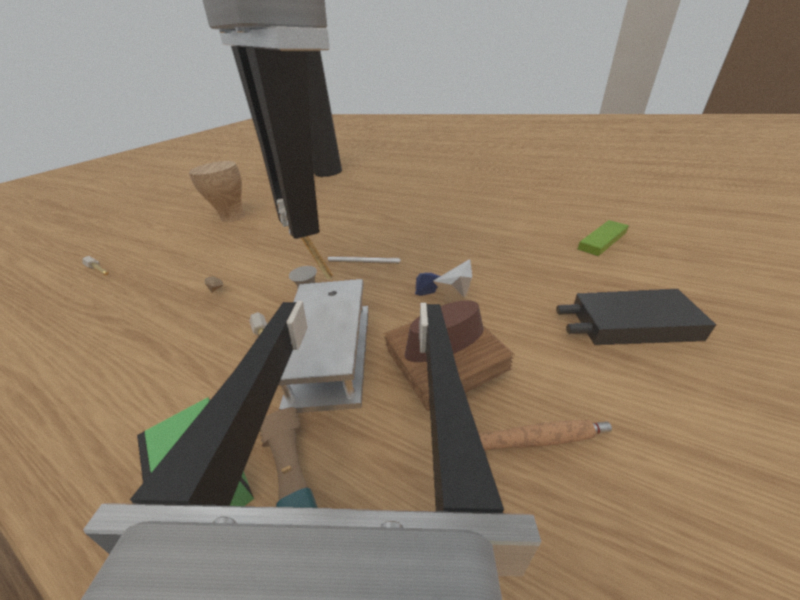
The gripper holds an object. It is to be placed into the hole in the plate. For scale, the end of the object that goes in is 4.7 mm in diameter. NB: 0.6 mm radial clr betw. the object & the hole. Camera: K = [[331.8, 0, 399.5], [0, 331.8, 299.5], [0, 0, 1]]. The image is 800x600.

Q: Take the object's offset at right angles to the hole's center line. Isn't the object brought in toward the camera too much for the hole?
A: No
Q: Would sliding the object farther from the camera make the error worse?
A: Yes
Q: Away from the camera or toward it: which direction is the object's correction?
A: Toward the camera.
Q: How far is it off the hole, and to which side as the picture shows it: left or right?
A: 1.2 mm to the right
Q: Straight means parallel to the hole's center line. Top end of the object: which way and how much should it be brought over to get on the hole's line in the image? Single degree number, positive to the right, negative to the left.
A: 16°
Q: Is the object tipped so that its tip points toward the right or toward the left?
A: Its tip points toward the right.
